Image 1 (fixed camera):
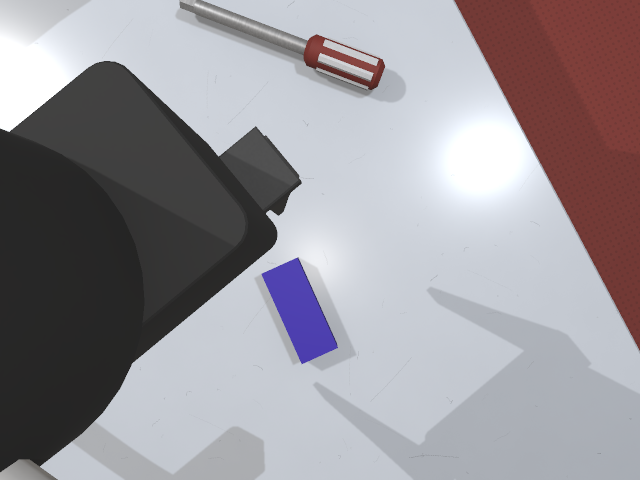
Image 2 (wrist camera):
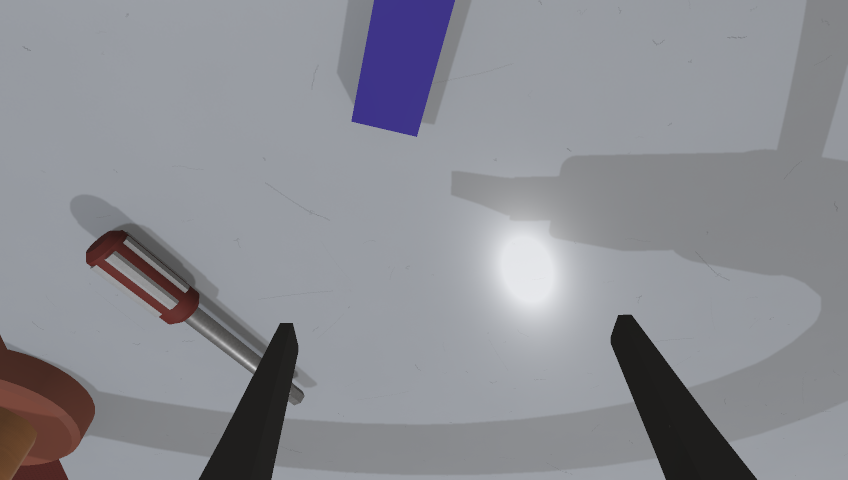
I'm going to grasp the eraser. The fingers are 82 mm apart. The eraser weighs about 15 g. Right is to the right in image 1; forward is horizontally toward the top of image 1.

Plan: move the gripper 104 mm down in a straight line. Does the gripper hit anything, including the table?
Yes
